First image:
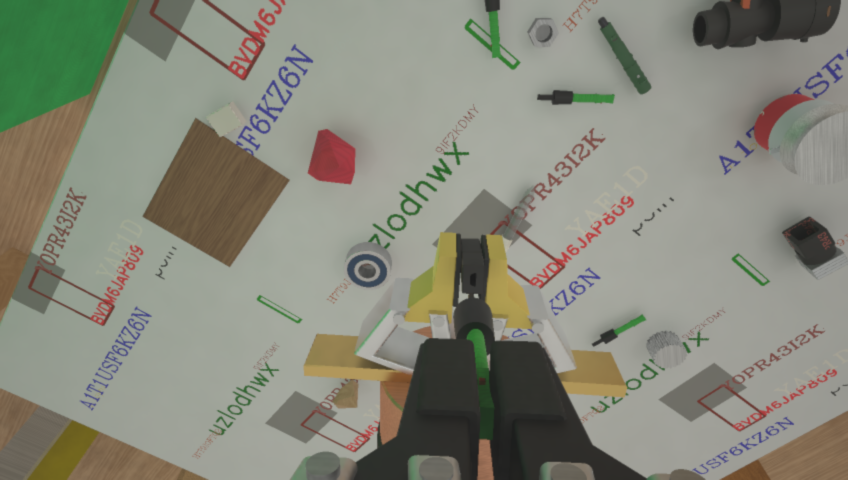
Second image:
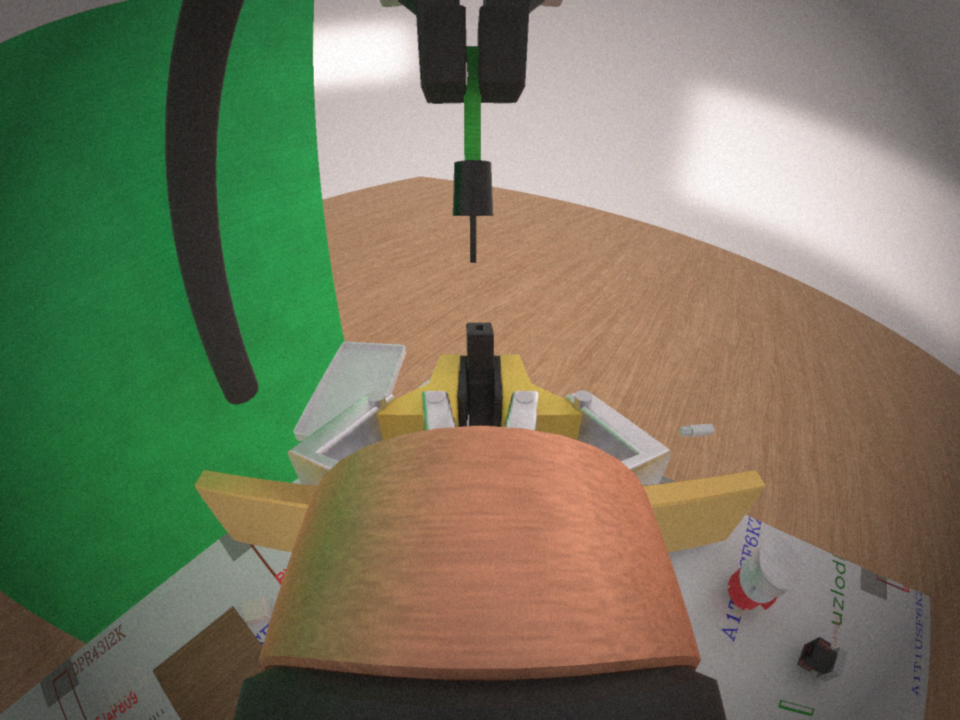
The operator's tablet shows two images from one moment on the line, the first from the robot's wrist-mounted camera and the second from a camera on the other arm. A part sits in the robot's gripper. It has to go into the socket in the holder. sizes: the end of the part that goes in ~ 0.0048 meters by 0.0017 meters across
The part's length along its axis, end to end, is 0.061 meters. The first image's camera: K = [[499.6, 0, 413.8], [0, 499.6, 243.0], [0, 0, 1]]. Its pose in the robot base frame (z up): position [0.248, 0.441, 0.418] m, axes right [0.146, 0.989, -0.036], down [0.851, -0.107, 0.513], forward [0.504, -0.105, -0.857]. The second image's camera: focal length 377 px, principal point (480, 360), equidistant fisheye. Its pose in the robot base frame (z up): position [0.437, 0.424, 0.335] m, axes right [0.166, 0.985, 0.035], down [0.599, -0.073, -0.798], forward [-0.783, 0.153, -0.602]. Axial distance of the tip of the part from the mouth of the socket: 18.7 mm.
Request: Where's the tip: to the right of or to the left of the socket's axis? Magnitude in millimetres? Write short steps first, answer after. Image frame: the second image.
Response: Tip at (473, 262), socket at (479, 327)
Gap along the axis ≈ 18.7 mm
Pushed straight in, it lands at (474, 326)
Its miss has a component of 5.5 px left
Scale that way ≈ 3.49 px/mm
Offset = 5.5 / 3.49 = 1.6 mm
=> Left, 1.6 mm
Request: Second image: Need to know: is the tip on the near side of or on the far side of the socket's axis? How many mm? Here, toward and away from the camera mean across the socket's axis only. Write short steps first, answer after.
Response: The second image: tip at (473, 262), socket at (479, 327)
The first image: tip at (470, 299), socket at (473, 279)
Let g be the gap along the axis, d the offset away from the second image's camera, and s the offset to the right in the second image
s ≈ -1.6 mm
In the second image it looks 18.0 mm out along the axis: 0.95 g + 0.31 d = 18.0
In the first image it looks 5.9 mm out along the axis: 0.36 g - 0.92 d + 0.16 s = 5.9
Solving: g = 18.7 mm, d = 0.6 mm
=> Far side, 0.6 mm
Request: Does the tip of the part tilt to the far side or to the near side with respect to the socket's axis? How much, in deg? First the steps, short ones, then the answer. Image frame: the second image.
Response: If it were straight, the part would be seen about 82° from end-on
It's seen about 83° from end-on
Its rear end leans 83 - 82 = 1° to the far side, so its tip points to the near side
=> Near side, 1°
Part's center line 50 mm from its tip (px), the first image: (481, 390)
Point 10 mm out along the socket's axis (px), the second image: (479, 293)
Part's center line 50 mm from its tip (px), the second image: (472, 85)
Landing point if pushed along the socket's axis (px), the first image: (468, 277)
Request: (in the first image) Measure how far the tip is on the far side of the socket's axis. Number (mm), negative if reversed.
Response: -0.9
